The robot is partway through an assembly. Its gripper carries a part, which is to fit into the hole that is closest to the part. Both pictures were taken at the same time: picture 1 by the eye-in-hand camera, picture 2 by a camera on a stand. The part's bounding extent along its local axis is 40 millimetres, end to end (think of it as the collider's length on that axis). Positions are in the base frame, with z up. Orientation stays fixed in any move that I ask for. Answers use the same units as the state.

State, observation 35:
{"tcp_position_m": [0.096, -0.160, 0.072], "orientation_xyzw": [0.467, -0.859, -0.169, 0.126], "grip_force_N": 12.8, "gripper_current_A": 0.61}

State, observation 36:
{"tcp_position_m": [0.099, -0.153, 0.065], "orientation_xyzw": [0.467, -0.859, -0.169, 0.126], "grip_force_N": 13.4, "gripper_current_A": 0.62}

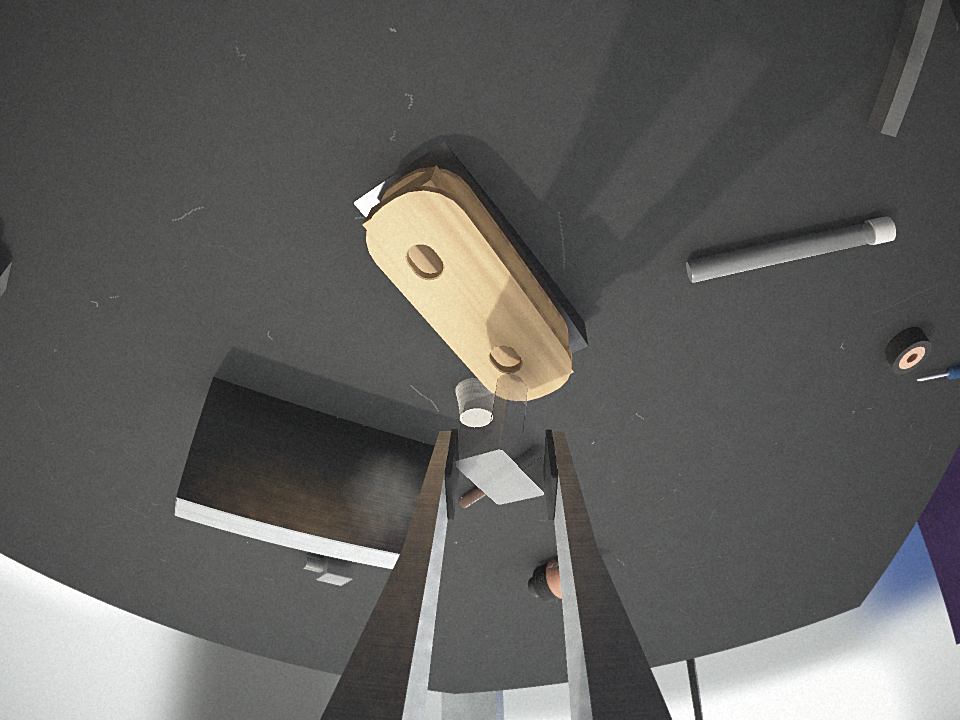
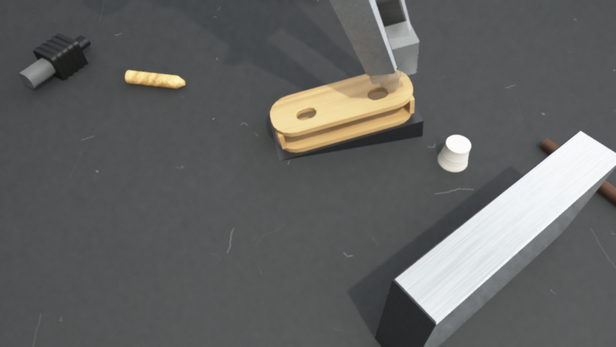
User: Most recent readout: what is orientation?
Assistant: [0.467, -0.859, -0.169, 0.126]
